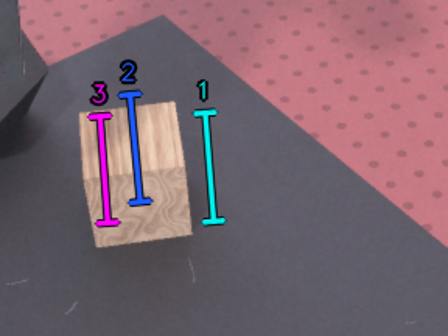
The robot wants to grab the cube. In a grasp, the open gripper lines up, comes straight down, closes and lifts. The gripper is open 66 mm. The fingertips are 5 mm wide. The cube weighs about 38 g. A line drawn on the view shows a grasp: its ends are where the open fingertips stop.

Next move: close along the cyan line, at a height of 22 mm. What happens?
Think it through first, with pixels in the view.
Open fingertips: [205, 112] and [213, 221]
Way in: clear.
Between the pads: nothing. They close 7 mm to the side of it.
Answer: The fingers miss it, and close on air.
